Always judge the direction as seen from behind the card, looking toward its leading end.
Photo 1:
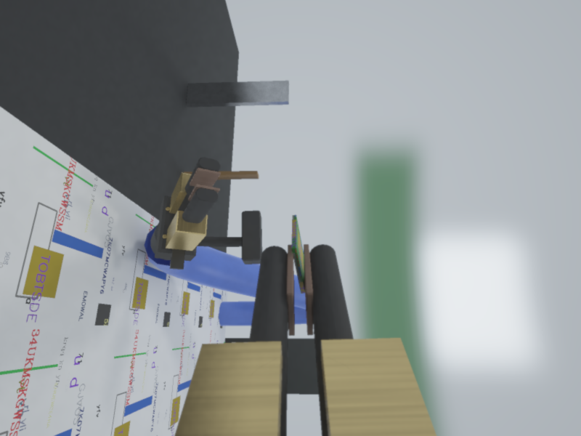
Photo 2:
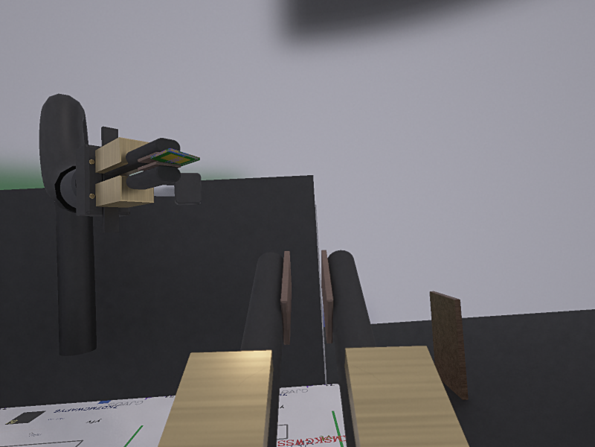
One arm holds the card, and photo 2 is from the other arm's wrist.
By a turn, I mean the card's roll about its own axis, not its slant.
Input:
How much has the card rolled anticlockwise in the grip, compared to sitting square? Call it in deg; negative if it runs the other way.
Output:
8.1
